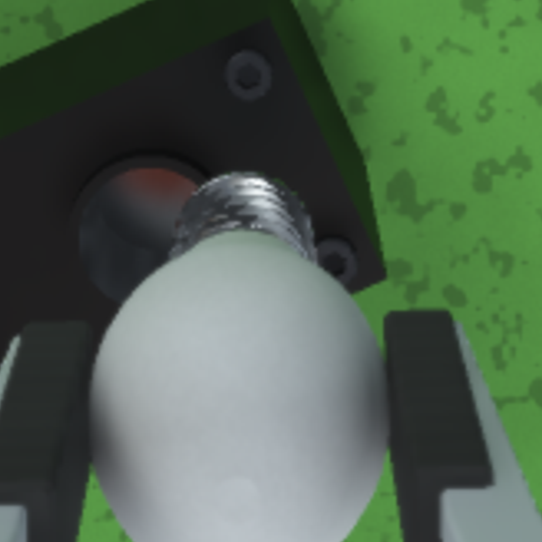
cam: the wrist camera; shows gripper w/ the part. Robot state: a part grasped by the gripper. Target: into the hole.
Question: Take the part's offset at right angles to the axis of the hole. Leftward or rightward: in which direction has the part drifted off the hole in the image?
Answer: Rightward
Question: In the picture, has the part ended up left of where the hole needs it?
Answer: No
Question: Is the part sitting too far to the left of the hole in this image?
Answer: No
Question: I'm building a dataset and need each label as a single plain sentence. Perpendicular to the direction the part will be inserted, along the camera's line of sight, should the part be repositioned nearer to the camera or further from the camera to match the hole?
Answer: It should be repositioned further from the camera.
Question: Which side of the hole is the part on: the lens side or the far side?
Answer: the lens side
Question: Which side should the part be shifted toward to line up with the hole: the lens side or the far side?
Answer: the far side
